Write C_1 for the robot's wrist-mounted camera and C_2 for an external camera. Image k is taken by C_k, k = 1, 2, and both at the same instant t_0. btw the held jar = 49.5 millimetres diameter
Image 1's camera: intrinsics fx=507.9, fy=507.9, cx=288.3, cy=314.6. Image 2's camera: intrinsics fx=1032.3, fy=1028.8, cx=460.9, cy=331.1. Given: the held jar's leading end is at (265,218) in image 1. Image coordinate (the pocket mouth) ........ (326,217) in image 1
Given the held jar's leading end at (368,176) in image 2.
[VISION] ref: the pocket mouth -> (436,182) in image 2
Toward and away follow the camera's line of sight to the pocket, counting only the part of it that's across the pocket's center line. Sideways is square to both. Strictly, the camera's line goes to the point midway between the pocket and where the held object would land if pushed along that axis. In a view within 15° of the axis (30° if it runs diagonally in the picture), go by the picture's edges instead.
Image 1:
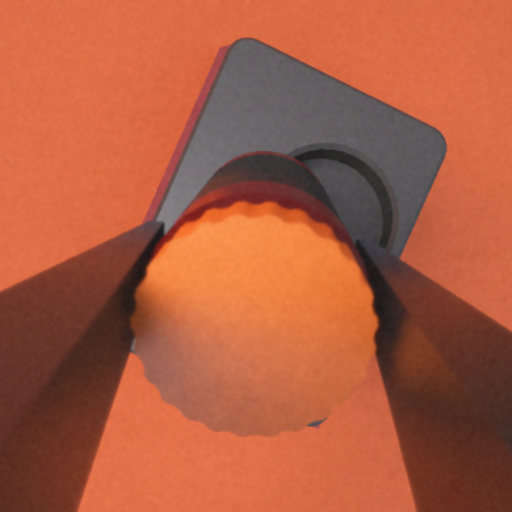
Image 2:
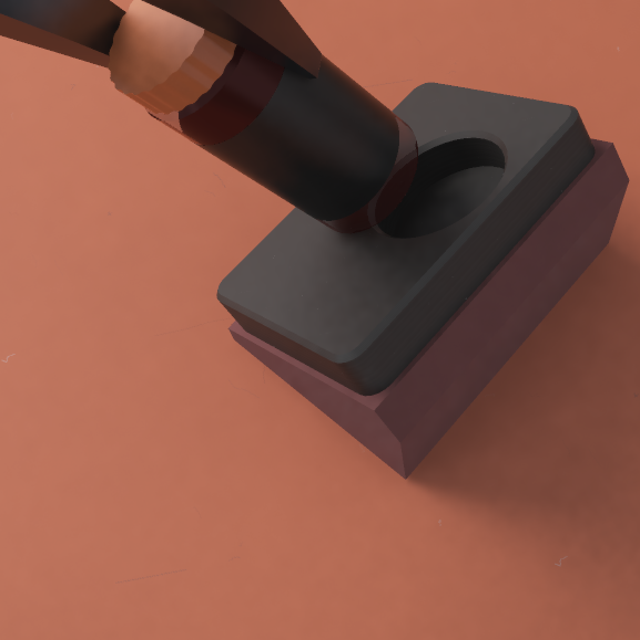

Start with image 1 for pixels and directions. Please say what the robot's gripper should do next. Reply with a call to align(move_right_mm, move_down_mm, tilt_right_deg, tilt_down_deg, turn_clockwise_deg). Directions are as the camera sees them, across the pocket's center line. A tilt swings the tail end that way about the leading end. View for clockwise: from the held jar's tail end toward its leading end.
align(25.1, -2.3, 3, -20, 0)
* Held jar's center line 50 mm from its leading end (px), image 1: (261,257)
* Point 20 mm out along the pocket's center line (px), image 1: (335,209)
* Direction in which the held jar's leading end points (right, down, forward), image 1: [-0.02, -0.39, 0.92]
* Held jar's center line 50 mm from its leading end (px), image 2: (278,111)
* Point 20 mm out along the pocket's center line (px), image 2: (412,142)
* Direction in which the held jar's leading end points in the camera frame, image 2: [0.55, 0.33, 0.77]
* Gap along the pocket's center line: 9.3 mm
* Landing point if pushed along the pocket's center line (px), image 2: (380,194)
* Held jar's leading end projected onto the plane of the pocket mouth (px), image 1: (264,222)
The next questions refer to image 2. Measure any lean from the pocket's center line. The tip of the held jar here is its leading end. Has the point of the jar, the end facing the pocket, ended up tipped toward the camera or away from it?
Away from it
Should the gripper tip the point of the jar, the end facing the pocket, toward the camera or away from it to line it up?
Toward the camera
